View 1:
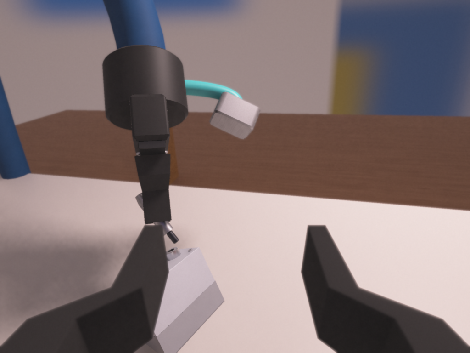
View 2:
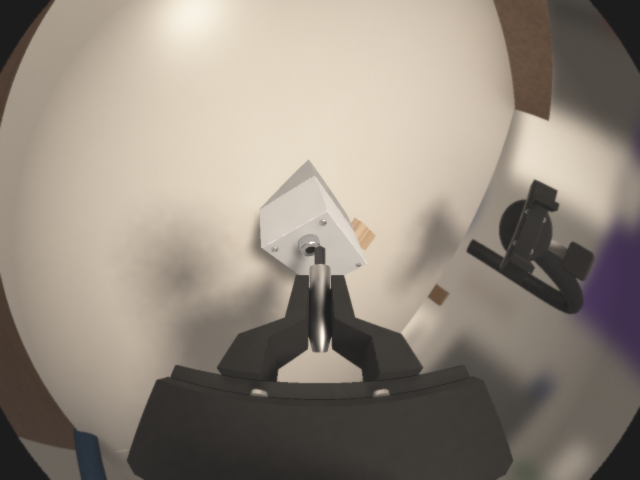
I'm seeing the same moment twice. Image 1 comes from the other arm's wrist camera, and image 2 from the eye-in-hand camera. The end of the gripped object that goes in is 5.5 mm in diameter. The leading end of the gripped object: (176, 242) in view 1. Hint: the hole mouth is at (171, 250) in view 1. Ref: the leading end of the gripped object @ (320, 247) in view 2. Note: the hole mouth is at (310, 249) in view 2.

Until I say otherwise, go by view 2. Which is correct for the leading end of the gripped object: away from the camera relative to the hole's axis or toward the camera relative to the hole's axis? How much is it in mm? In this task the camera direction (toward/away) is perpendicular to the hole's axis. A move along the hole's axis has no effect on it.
toward, 6.3 mm
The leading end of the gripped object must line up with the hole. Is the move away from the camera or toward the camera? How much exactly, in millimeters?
away, 6.3 mm
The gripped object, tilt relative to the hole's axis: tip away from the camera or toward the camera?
toward
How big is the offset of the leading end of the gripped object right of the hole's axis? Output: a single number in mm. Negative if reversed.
+5.0
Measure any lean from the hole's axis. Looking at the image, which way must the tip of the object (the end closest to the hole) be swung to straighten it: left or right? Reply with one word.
left
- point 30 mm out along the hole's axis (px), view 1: (156, 218)
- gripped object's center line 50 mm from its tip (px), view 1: (139, 196)
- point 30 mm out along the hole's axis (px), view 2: (322, 299)
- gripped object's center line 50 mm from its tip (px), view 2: (320, 349)
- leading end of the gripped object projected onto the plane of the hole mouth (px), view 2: (317, 240)
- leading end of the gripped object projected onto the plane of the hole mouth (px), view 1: (179, 247)
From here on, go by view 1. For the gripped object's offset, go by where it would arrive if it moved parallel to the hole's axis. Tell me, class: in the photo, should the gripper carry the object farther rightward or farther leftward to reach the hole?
It should carry it farther leftward.
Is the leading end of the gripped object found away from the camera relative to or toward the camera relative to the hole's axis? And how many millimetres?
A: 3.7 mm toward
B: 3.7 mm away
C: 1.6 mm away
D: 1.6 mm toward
A
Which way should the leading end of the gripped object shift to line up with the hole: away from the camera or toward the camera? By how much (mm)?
away, 3.7 mm
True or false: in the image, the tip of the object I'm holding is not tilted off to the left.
True
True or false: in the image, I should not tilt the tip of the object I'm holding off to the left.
False
